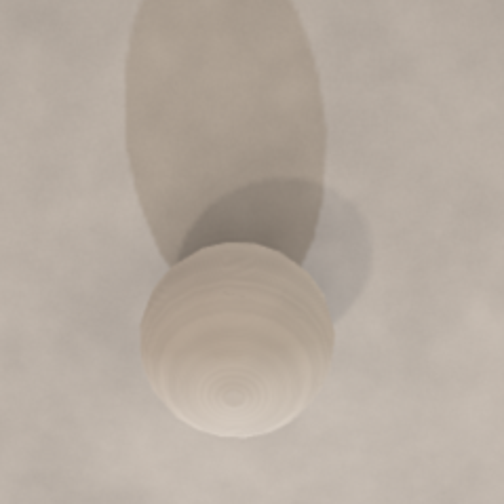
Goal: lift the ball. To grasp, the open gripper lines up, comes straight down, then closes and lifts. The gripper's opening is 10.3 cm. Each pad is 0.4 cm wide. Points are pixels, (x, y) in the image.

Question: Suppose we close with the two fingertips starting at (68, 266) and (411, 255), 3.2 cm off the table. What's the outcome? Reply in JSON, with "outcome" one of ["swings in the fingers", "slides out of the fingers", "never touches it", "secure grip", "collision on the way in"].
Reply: {"outcome": "slides out of the fingers"}
